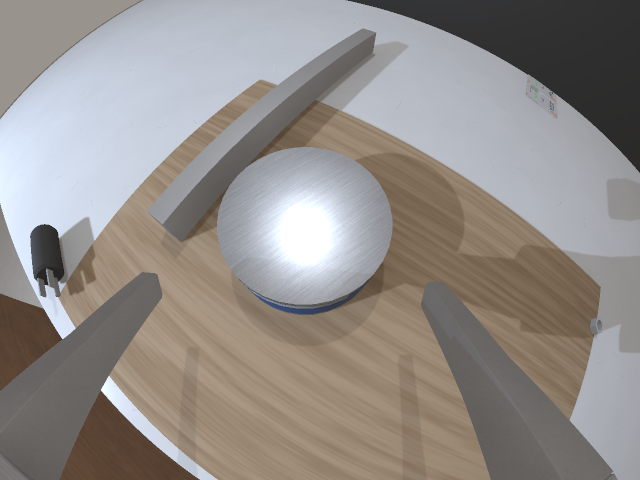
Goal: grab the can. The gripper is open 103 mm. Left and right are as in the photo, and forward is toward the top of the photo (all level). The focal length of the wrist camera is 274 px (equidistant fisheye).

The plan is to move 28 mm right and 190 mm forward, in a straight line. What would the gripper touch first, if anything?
Nothing

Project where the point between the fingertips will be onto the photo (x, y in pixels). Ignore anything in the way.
(340, 38)

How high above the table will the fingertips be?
52 mm

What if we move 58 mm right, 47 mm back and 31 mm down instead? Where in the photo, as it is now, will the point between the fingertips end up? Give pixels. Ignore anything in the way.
(415, 400)

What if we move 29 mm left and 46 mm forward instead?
(224, 186)

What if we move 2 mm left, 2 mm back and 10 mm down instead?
(282, 302)

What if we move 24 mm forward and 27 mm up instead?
(281, 195)
